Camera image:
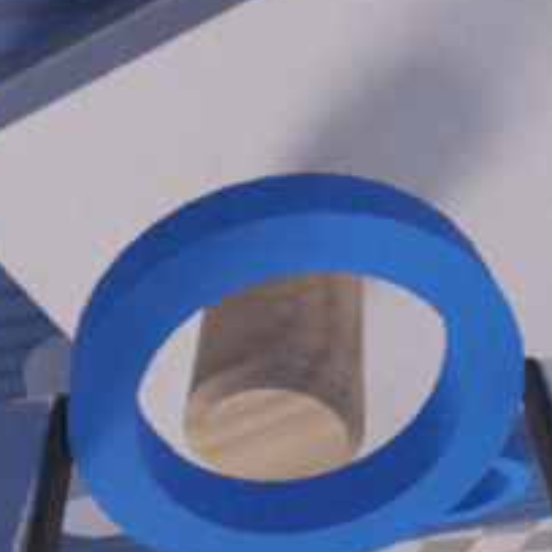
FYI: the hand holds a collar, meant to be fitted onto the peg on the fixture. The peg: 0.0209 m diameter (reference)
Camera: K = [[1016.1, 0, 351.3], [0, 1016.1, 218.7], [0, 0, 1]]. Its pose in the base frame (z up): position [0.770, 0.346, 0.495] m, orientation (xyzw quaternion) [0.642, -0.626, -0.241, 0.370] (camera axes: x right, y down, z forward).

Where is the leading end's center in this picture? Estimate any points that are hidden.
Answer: (293, 363)
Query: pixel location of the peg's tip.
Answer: (273, 442)
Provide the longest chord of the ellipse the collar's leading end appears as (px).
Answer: 434 px
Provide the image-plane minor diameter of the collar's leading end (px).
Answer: 341 px
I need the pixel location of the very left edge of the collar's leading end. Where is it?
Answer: (70, 374)
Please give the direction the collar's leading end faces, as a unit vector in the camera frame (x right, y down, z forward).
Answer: [-0.20, -0.49, 0.85]
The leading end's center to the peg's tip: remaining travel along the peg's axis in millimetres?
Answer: 8.3 mm
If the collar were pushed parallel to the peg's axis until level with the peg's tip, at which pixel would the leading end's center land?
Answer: (297, 306)
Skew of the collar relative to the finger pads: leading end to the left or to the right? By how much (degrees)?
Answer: Left, 6°
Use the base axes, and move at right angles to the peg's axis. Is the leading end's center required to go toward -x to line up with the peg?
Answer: Yes
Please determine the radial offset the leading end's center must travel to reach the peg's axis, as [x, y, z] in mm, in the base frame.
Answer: [-19.5, 2.2, 5.1]
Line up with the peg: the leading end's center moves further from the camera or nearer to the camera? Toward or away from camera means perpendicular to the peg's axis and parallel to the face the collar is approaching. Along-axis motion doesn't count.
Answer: Further
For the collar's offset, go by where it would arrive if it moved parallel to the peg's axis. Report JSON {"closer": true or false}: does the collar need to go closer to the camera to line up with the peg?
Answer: {"closer": false}
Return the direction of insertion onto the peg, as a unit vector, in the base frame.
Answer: [-0.27, -0.17, -0.95]
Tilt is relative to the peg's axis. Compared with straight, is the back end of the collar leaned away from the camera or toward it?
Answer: Toward the camera
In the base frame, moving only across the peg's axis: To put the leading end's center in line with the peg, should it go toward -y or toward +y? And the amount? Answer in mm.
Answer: +y, 2.2 mm
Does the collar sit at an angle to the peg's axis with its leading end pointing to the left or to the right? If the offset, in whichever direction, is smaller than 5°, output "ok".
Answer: Left
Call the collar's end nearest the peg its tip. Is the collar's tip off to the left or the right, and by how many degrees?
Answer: The left, 11°
